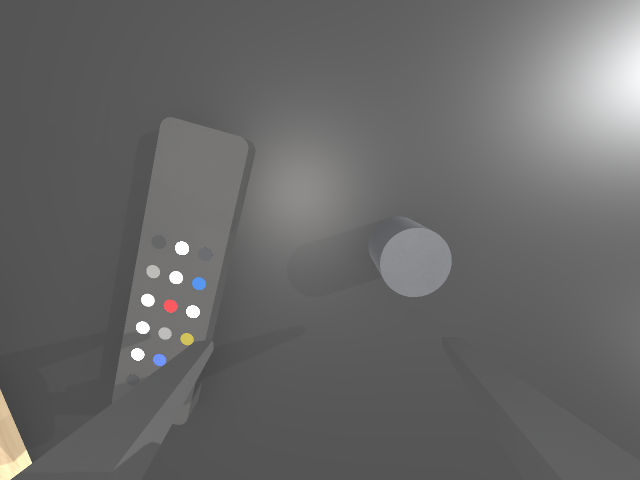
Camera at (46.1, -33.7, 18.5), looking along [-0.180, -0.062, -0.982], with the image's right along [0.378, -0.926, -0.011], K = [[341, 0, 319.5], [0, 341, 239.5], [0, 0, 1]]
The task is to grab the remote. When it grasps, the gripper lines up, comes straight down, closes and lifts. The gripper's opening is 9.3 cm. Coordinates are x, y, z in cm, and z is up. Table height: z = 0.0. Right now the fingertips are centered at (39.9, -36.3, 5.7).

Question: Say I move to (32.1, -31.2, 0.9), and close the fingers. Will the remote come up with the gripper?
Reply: Yes
